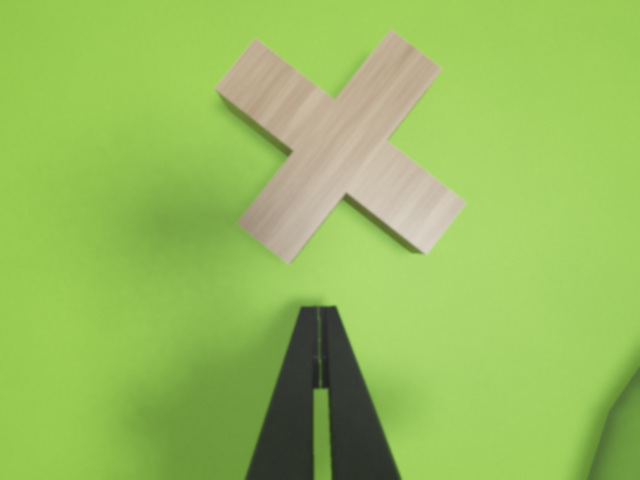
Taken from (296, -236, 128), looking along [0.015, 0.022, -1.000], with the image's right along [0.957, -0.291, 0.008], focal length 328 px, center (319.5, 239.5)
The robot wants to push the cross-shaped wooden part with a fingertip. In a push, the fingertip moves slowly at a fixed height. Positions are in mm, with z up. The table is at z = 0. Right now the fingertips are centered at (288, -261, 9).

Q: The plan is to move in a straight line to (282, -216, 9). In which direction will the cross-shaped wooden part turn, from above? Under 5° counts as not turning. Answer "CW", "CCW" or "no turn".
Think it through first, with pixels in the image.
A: The push goes from (319, 320) to (265, 206).
In the image, it goes mostly up.
The center of mass is at (338, 153).
The push's line passes left of the center of mass.
Pushing up, left of the center of mass, turns it clockwise.
Answer: CW
